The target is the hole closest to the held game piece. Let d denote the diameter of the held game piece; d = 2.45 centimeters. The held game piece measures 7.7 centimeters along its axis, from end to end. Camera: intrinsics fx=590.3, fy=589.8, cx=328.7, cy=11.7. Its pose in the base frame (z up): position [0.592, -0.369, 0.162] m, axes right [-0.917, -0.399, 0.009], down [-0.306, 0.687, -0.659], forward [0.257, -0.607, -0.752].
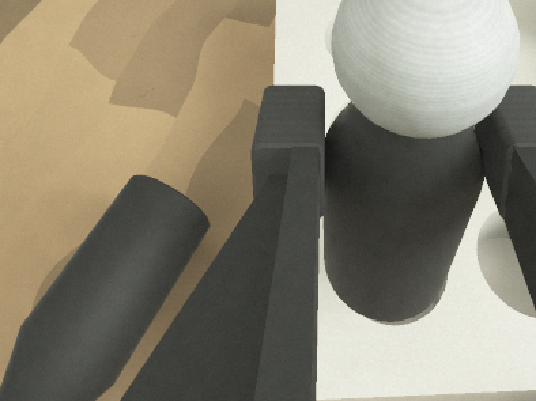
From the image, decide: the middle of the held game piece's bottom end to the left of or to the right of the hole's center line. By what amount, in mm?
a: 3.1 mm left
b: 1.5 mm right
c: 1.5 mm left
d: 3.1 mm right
c
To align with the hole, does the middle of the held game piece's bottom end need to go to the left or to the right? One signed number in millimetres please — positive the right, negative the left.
1.5
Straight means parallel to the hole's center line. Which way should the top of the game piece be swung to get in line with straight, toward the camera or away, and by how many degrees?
Toward the camera, 1.8°
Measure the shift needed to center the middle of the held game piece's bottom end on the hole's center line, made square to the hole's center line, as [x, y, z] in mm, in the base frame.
[-1.0, -4.9, 0.0]
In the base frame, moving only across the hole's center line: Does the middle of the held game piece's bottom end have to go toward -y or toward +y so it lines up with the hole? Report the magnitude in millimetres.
-y, 4.9 mm
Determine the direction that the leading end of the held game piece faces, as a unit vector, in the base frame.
[-0.02, 0.03, -1.00]
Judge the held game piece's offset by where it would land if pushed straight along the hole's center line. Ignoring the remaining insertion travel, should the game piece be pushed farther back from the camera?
Yes.
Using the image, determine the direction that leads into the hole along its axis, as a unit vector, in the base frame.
[0.00, 0.00, -1.00]
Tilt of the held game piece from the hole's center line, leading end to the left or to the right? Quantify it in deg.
right, 1.1°
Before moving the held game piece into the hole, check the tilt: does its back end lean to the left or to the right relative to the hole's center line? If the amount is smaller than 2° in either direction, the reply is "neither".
neither
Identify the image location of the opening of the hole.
(390, 262)
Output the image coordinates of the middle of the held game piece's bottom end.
(385, 256)
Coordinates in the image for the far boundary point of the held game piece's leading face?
(398, 203)
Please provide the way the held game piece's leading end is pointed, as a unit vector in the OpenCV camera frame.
[0.00, 0.69, 0.73]
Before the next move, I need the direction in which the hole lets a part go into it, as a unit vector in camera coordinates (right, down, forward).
[-0.01, 0.66, 0.75]
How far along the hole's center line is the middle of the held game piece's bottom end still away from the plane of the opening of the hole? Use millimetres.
16.3 mm
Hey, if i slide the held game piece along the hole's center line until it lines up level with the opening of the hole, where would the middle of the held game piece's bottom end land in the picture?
(379, 282)
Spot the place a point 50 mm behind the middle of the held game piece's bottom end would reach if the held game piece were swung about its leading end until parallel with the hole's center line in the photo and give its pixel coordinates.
(414, 129)
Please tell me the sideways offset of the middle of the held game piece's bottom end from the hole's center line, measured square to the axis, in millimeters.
5.0 mm
